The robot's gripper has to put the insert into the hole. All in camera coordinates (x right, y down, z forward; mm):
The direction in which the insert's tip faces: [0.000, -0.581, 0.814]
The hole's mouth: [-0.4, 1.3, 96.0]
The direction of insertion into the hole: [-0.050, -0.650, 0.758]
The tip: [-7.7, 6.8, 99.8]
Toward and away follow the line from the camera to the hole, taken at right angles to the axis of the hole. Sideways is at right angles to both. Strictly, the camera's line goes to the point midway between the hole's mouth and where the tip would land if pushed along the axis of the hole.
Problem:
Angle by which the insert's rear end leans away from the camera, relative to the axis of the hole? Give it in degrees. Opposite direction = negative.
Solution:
-5.0
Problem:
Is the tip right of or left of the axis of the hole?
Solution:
left
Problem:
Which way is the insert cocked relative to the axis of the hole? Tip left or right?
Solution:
right
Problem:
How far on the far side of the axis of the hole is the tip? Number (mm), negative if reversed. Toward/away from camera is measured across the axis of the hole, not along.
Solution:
6.7
